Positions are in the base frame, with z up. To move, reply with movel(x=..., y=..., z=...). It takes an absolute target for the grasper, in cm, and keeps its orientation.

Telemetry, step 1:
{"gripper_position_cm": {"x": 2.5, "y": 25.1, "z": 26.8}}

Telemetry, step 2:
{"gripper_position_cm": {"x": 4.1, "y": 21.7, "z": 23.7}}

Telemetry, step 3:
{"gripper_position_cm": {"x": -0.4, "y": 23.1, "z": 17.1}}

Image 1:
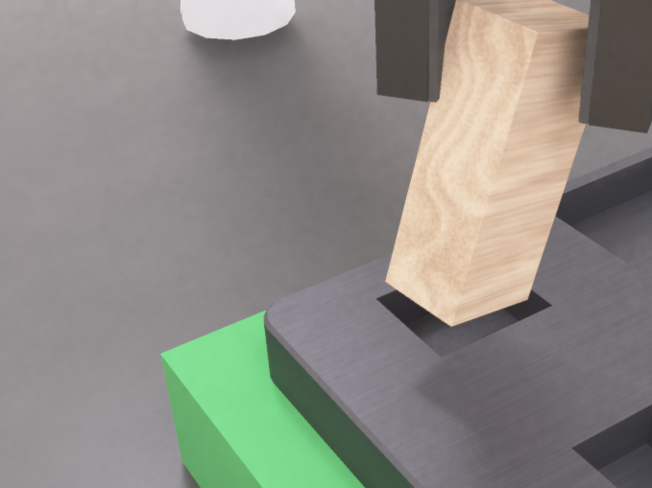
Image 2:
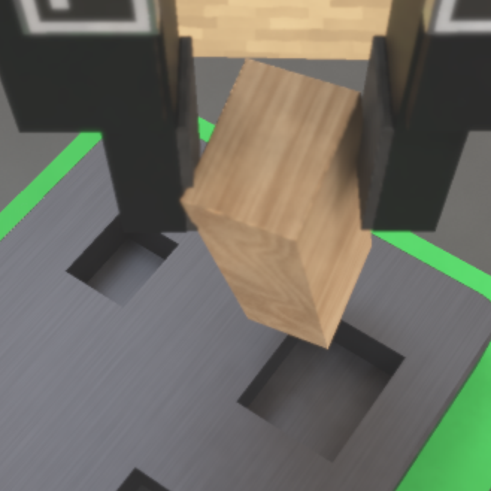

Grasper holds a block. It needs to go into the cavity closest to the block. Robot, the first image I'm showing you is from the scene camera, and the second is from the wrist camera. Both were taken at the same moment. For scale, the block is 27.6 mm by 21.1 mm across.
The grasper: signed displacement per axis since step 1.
{"x": -2.9, "y": -2.0, "z": -9.7}
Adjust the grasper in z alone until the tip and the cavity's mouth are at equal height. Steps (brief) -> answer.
Now at {"x": -0.4, "y": 23.1, "z": 17.1}
Move by {"x": 0.0, "y": 0.0, "z": -1.7}
x: -0.4 + 0.0 = -0.4
y: 23.1 + 0.0 = 23.1
z: 17.1 - 1.7 = 15.4
Answer: movel(x=-0.4, y=23.1, z=15.4)
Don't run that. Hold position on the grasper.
movel(x=-0.4, y=23.1, z=17.1)
